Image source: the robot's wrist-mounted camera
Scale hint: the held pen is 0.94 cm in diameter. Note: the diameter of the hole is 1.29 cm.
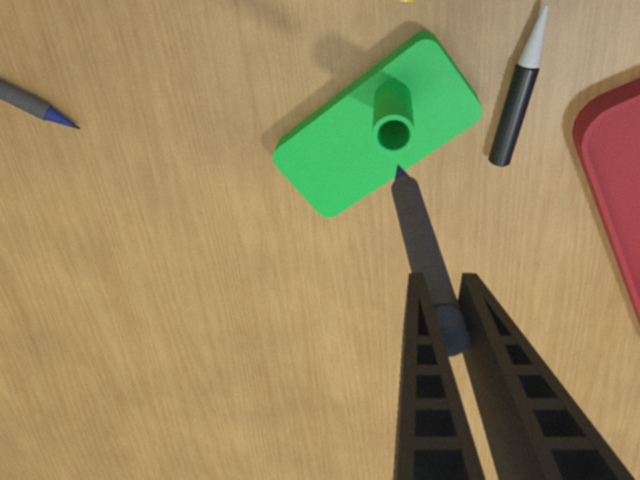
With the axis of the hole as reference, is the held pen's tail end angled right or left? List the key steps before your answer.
Leading end at (398,165)
50 mm back along its center line: (419,239)
If it were straight, that would be at (401,238)
The difference has a component of 18.4 px right
At about 3.49 px/mm, that's 18.4 / 3.49 = 5.3 mm
Its tail end leans asin(5.3 / 50) = 6° that way, so its leading end points left
=> Right
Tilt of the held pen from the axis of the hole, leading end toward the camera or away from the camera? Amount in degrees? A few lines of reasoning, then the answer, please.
If it were straight, the held pen would be seen about 25° from end-on
It's seen about 26° from end-on
Its tail end leans 26 - 25 = 1° away from the camera, so its leading end points toward the camera
=> 1° toward
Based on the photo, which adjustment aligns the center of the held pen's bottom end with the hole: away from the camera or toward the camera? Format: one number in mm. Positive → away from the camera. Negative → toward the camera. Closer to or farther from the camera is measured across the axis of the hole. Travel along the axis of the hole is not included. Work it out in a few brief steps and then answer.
Leading end at (398,165), hole at (393,135)
Gap along the axis ≈ 28.3 mm
Pushed straight in, it lands at (397,135)
Its miss has a component of 0.5 px away from the camera
Scale that way ≈ 2.34 px/mm
Offset = 0.5 / 2.34 = 0.2 mm
=> -0.2
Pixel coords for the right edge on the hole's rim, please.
(409,134)
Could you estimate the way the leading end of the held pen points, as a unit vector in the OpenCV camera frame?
[0.00, -0.53, 0.85]
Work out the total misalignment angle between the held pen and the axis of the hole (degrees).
6
